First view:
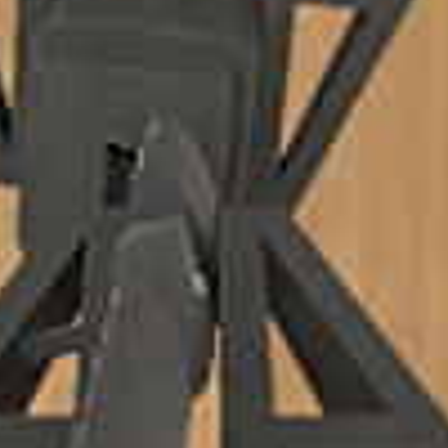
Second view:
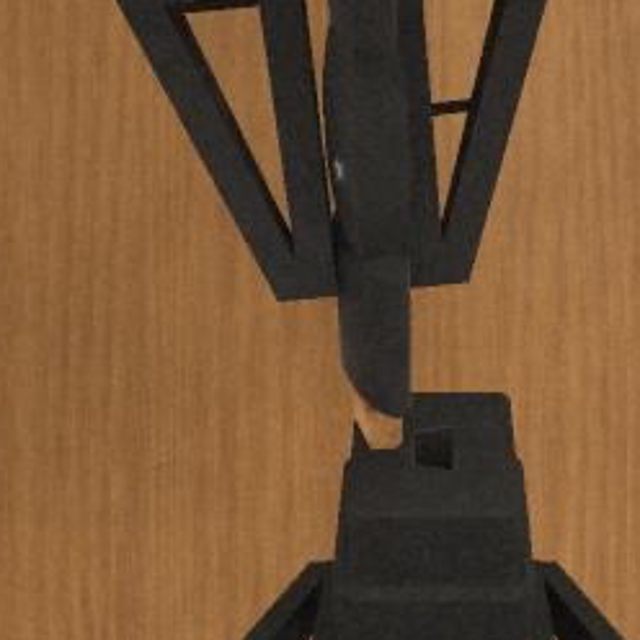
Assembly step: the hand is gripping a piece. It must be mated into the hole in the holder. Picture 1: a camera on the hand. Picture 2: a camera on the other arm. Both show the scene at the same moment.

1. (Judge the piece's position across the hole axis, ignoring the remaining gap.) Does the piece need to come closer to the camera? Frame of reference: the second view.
No.
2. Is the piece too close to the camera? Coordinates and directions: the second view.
Yes.
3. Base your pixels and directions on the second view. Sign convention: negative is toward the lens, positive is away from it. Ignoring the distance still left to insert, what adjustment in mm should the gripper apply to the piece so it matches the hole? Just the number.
1.6
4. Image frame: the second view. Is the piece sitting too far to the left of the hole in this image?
Yes
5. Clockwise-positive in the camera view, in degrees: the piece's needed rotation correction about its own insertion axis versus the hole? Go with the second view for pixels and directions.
20°
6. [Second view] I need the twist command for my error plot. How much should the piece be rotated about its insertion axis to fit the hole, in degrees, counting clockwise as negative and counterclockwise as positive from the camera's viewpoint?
-20°
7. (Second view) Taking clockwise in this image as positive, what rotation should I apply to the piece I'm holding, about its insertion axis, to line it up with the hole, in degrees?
+20°
